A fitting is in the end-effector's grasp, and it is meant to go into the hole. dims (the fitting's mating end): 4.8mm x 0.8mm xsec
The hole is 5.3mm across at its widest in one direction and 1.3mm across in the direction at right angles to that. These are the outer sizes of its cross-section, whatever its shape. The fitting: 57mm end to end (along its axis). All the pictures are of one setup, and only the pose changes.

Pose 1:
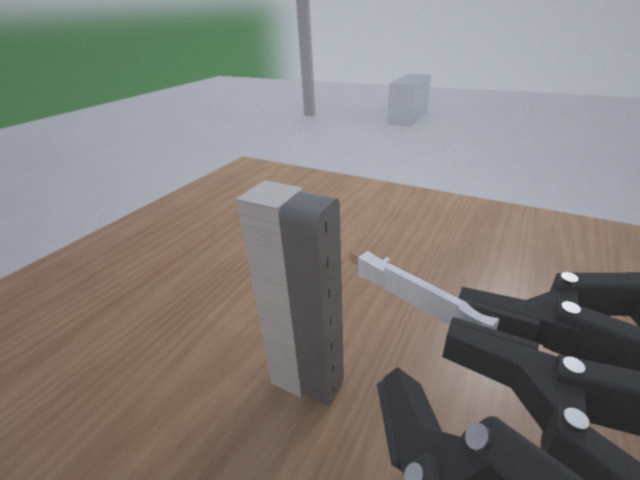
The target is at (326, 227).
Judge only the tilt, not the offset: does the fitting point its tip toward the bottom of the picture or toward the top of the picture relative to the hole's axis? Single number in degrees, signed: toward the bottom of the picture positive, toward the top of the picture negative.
-11

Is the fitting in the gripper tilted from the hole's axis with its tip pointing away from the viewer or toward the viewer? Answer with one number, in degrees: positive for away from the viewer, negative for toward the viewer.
16

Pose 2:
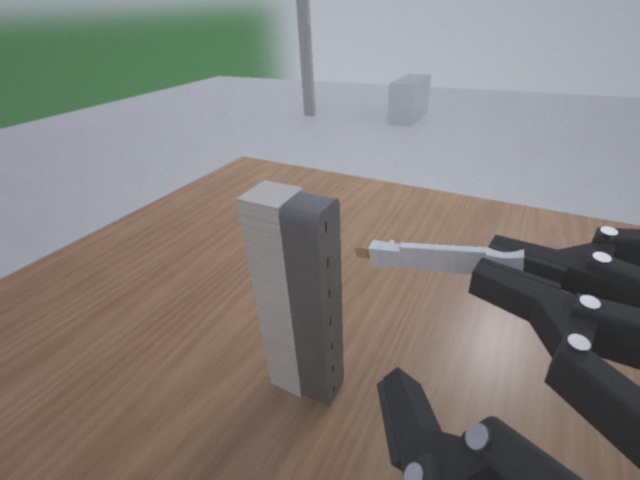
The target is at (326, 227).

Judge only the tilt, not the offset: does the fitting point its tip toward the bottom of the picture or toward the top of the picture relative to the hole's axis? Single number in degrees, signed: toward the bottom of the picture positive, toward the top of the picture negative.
10

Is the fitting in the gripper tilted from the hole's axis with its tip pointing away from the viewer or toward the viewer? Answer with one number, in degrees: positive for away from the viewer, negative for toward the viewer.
4

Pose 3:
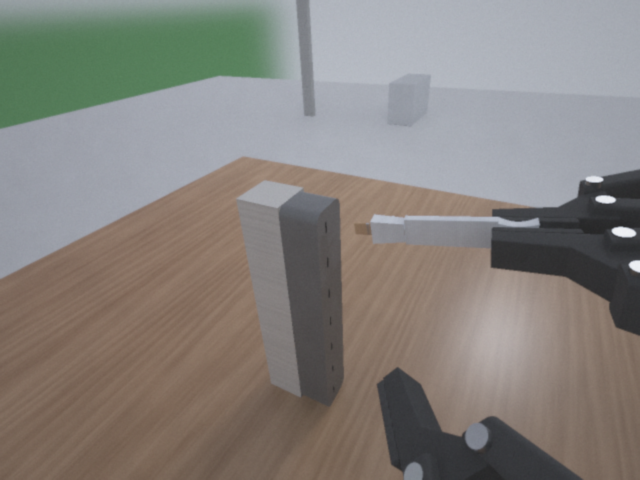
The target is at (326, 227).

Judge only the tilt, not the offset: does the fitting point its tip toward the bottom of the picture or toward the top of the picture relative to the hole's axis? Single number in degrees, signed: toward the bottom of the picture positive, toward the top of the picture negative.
11

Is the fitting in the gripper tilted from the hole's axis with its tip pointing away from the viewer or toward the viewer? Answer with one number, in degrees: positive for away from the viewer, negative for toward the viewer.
-1

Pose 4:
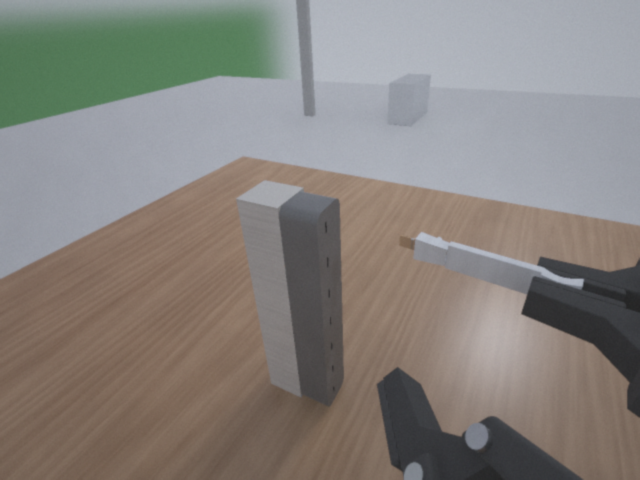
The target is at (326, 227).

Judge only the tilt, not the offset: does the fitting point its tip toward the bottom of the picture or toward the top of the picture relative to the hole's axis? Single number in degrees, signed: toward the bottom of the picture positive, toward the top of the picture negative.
-4

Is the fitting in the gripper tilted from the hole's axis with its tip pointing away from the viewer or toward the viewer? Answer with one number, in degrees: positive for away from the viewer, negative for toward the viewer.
6

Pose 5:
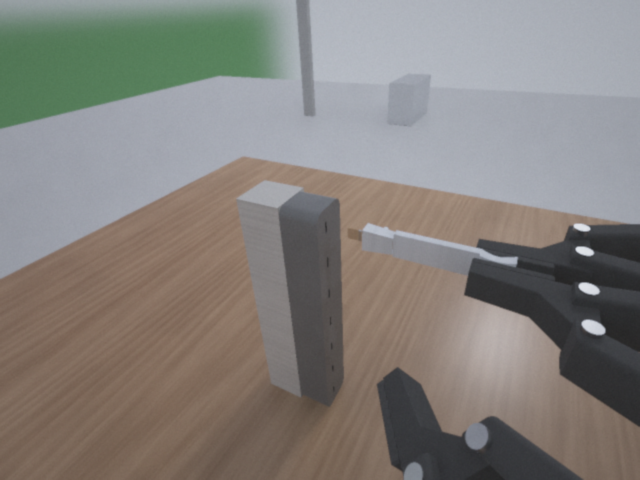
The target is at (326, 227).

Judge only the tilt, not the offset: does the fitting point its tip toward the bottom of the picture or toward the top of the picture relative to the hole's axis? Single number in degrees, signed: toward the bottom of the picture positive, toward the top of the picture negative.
0

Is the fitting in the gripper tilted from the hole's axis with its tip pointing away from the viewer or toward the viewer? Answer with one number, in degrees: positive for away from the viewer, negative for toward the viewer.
0

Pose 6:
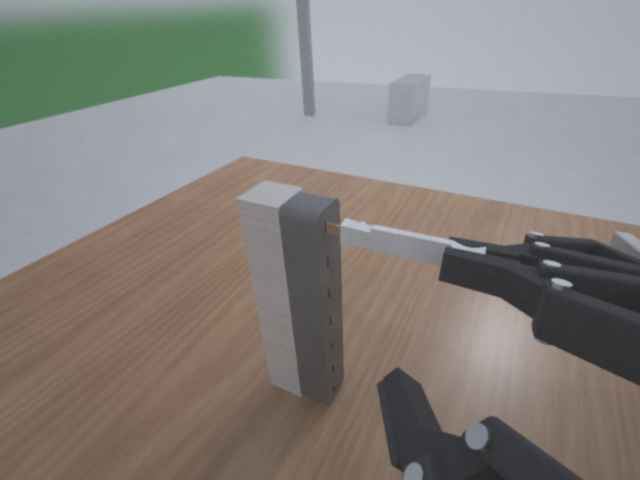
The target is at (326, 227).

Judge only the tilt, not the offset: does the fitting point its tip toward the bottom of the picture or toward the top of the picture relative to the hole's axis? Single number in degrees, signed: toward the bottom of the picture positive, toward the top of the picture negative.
1

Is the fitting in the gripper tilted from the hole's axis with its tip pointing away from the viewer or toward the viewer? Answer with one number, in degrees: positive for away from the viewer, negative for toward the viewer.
-4
